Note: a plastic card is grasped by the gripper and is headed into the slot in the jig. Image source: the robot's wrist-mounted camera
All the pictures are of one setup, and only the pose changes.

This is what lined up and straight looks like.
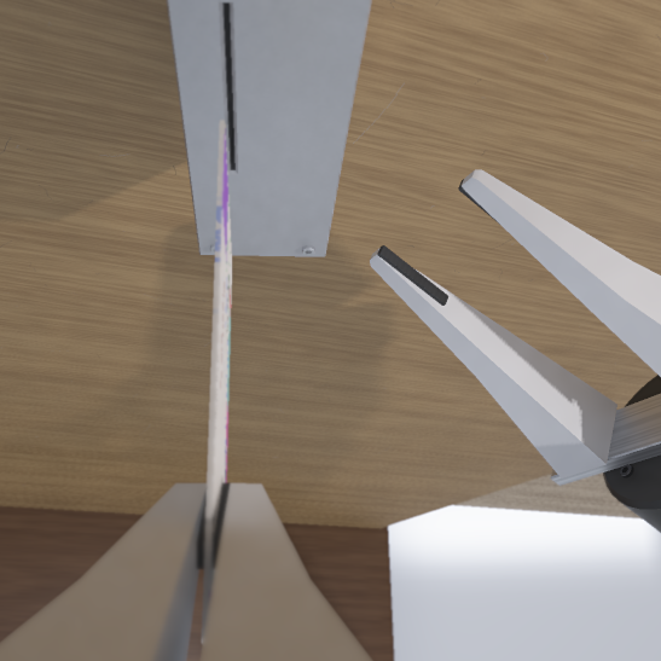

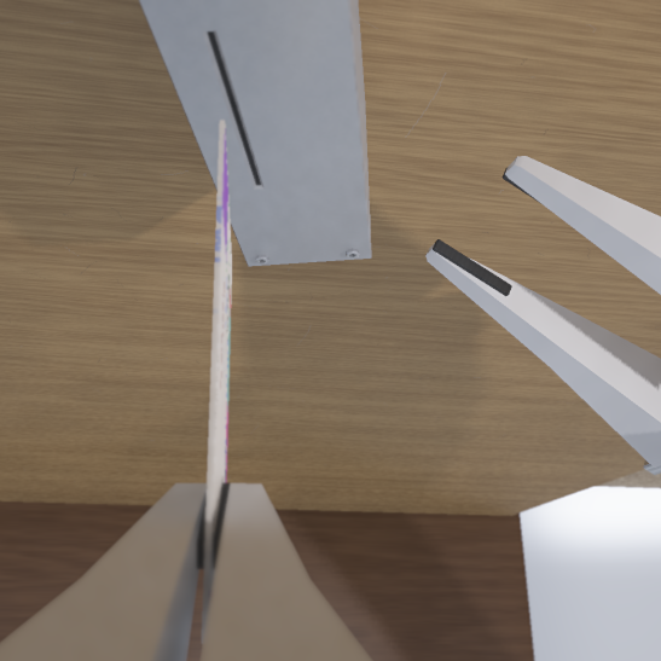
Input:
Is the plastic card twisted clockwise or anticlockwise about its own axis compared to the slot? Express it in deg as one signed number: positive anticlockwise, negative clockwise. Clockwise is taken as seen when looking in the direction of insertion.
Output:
-10

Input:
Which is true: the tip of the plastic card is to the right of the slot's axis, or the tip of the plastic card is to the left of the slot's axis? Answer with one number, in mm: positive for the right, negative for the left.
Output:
-1.9

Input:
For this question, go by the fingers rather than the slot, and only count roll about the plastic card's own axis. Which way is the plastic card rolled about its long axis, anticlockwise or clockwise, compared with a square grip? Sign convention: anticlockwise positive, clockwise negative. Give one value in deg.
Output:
0

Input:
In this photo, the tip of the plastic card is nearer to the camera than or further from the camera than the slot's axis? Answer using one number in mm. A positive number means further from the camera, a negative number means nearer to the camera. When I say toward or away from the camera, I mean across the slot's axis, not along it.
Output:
-4.9

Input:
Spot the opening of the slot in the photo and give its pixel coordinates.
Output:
[237, 121]

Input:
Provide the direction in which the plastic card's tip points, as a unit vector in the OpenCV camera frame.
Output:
[0.00, -0.94, 0.35]

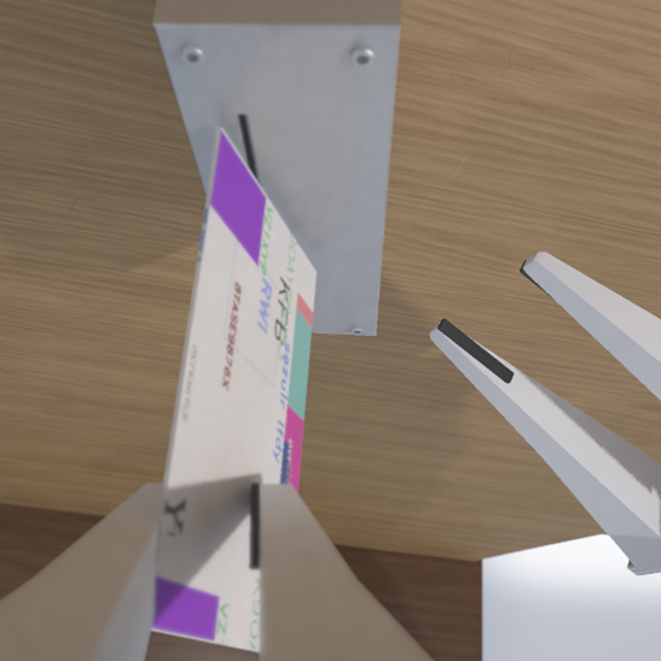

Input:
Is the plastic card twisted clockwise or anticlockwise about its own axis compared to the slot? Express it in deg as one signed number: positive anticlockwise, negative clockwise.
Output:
16

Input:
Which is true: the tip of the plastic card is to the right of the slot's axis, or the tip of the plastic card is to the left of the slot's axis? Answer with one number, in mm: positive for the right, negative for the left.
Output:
3.6

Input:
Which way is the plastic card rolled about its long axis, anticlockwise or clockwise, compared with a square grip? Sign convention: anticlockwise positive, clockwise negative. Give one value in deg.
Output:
23

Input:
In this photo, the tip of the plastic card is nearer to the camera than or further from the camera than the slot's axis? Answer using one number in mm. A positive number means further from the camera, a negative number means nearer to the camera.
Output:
-0.5

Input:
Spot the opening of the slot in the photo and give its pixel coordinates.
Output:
[257, 199]

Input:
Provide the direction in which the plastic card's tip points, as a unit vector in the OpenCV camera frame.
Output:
[0.09, -0.92, 0.38]

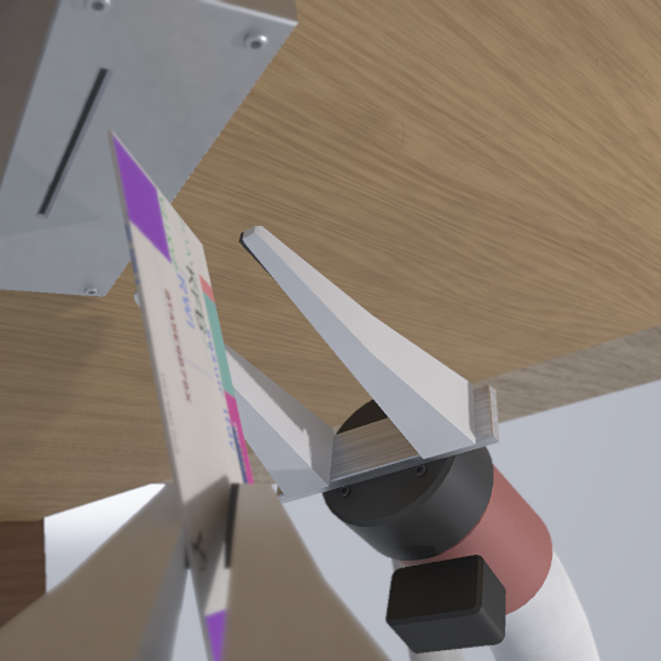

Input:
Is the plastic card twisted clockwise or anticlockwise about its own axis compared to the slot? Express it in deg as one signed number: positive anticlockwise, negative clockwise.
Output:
38

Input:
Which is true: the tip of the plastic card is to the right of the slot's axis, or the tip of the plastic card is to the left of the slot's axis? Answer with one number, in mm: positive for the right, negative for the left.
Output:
17.8

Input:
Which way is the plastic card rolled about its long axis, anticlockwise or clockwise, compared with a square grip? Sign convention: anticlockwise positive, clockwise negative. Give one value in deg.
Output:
13

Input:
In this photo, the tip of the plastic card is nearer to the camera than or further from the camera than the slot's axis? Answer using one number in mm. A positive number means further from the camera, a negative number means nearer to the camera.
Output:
-3.1

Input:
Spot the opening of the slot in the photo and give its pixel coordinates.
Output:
[68, 154]

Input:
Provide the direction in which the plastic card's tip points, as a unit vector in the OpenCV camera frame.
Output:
[-0.22, -0.94, 0.25]

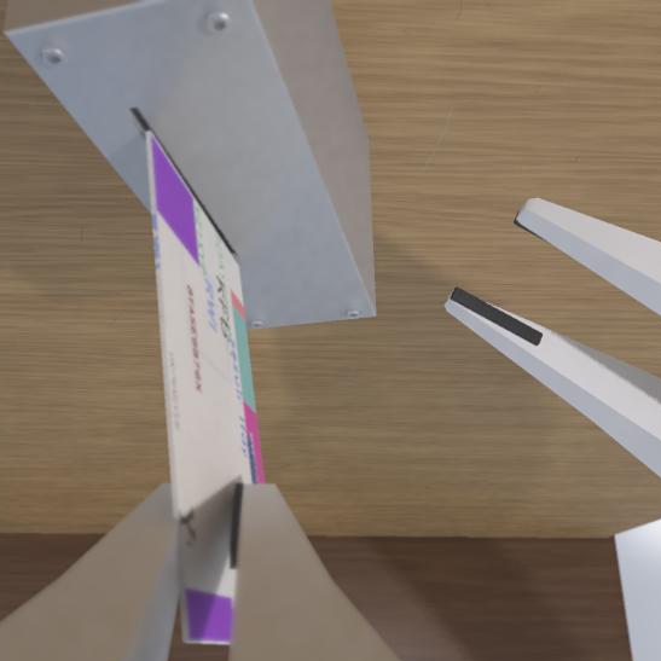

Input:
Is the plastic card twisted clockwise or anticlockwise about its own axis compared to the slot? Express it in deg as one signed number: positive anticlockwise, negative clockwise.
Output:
-1

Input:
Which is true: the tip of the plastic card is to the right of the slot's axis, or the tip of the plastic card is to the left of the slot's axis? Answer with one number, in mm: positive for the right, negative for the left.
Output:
2.0

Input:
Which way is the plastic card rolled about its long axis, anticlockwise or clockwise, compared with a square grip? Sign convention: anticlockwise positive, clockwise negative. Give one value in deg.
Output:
16

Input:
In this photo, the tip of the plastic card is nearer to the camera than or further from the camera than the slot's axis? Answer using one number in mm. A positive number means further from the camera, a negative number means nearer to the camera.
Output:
4.5

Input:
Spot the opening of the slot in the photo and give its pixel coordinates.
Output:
[189, 194]

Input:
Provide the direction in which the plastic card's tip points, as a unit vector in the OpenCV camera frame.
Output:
[-0.12, -0.92, 0.38]

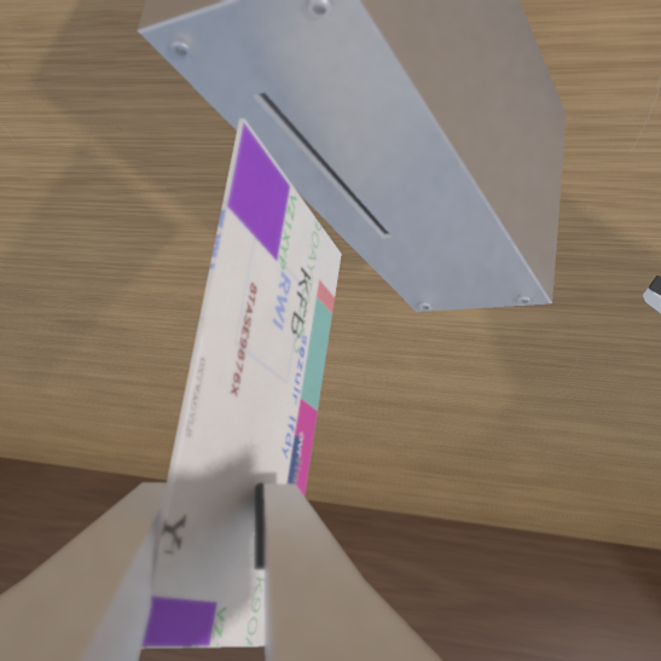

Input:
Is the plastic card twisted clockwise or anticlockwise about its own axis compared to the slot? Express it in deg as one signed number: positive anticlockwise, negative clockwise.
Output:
-10

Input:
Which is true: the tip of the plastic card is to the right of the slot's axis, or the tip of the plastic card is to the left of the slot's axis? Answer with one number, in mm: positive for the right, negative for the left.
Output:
-6.0

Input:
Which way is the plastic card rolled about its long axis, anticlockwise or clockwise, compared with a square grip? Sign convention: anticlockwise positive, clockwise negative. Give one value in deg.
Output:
24

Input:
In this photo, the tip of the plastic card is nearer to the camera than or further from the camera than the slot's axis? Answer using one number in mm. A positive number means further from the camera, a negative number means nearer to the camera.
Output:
-3.7

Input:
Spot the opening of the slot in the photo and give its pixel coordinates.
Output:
[331, 175]

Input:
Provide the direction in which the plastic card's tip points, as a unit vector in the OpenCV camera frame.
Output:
[0.16, -0.95, 0.27]

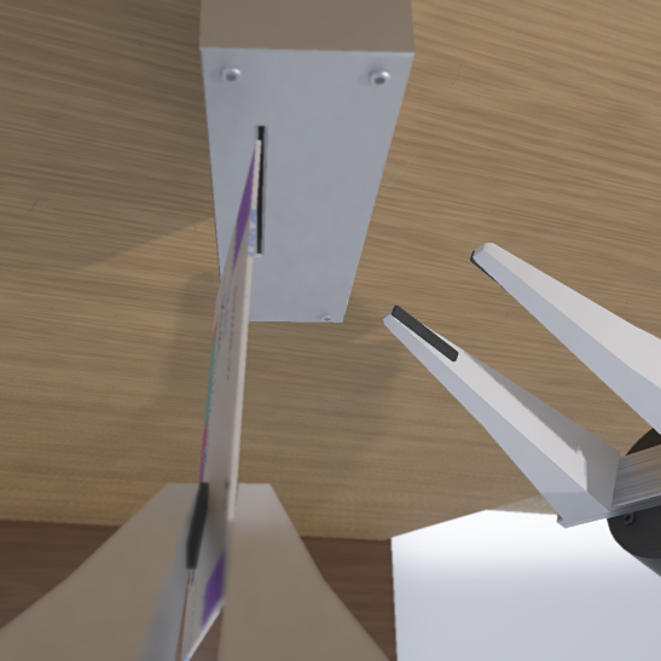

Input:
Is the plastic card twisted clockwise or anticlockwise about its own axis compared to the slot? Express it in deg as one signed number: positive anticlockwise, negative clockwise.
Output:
-10

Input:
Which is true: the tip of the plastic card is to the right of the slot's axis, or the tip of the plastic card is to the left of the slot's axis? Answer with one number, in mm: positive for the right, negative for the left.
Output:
-5.3

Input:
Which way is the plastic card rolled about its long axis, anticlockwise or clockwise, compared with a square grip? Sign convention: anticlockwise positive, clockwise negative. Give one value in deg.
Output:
-10

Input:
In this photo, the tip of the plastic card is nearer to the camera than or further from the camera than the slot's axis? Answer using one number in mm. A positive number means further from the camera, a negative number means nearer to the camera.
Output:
-7.3

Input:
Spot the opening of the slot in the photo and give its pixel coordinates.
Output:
[259, 200]

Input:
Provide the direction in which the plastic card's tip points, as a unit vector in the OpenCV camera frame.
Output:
[0.04, -0.86, 0.51]

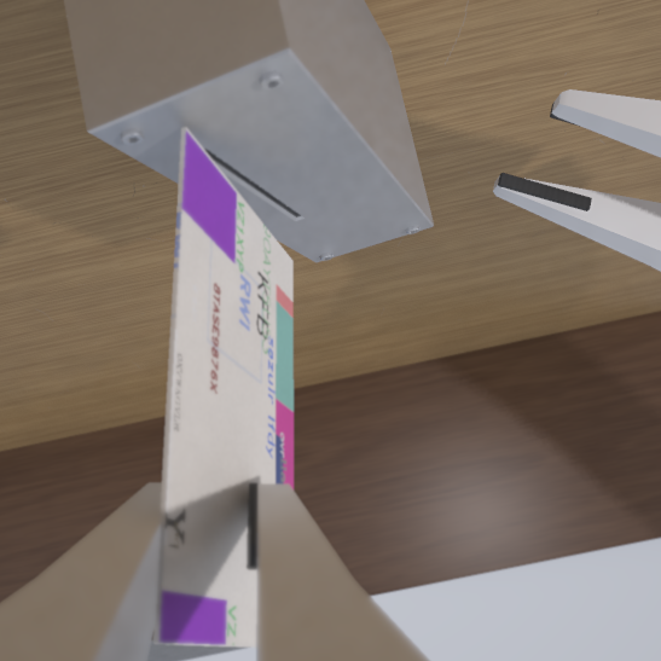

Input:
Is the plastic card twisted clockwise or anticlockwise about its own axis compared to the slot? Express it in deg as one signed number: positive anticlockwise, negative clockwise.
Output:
-2

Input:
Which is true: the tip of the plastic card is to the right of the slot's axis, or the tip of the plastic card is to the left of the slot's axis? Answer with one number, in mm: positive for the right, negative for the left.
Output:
-3.1

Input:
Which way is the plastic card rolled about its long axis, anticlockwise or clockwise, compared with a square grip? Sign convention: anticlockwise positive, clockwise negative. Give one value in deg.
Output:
23

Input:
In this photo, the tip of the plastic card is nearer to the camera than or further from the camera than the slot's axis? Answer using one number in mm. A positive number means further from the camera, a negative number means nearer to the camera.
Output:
-12.7

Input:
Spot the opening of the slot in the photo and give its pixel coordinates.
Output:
[257, 190]

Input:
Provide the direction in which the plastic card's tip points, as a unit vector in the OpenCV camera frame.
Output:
[0.00, -0.94, 0.35]
